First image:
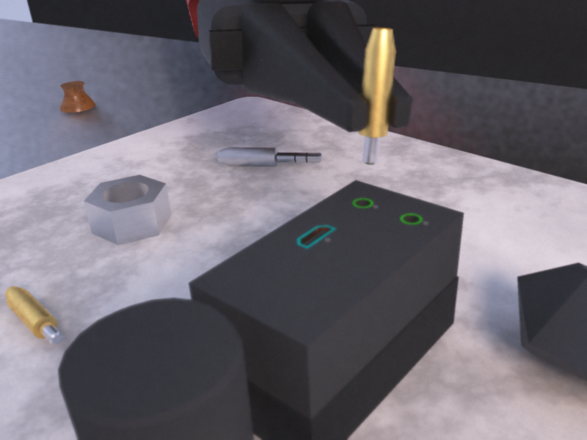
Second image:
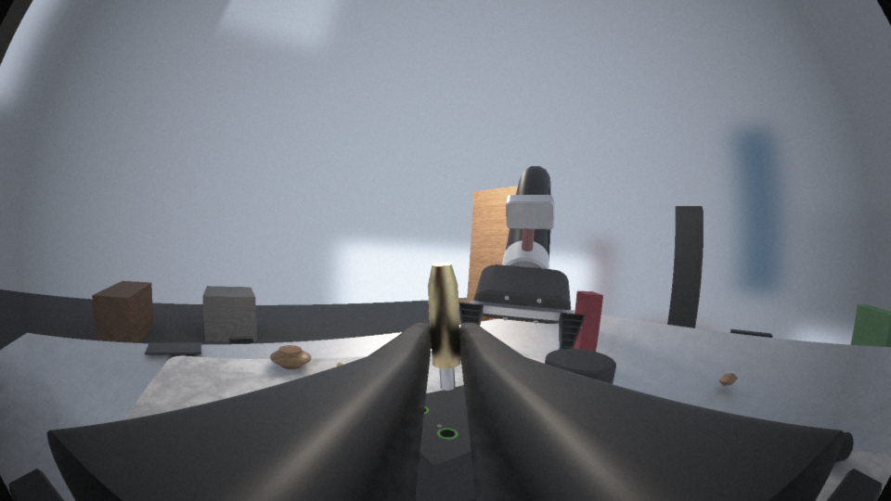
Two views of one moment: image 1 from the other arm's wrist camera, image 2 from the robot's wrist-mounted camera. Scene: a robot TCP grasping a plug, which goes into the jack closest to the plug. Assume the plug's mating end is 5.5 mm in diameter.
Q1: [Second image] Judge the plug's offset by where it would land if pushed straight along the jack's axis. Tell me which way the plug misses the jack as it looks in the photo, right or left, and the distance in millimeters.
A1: Left, 1.3 millimeters
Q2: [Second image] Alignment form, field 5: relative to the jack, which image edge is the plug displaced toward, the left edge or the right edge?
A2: Left edge
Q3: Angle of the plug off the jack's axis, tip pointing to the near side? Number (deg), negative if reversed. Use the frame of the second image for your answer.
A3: -5
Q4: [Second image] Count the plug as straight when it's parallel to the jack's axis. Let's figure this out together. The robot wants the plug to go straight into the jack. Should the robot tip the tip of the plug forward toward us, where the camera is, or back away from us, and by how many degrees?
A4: Forward toward us, 5 degrees.
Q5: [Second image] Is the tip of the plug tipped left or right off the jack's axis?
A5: Right
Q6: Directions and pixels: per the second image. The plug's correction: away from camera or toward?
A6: Toward the camera.
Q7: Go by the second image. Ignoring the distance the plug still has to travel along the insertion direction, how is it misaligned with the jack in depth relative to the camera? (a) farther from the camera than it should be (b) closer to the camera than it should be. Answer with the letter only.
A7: a
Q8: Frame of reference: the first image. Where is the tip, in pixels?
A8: (369, 163)
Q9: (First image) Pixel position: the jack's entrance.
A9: (362, 203)
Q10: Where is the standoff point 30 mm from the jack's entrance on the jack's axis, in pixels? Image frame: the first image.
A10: (363, 129)
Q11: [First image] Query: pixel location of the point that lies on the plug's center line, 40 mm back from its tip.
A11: (380, 49)
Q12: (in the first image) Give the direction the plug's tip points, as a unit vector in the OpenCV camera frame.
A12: [-0.04, 0.92, 0.40]
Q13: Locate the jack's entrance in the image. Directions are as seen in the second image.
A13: (447, 433)
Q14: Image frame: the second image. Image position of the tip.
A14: (447, 388)
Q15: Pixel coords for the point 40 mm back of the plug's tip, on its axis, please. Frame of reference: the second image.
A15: (442, 284)
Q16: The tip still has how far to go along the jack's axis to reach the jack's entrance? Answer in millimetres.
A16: 18.1 mm
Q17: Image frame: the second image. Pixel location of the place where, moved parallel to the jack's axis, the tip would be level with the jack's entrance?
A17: (444, 428)
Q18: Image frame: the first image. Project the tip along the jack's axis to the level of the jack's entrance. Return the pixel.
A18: (369, 206)
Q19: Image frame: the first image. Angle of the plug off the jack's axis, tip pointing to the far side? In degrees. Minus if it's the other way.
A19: -6
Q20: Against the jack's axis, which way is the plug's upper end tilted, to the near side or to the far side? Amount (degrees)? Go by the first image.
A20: Far side, 6°
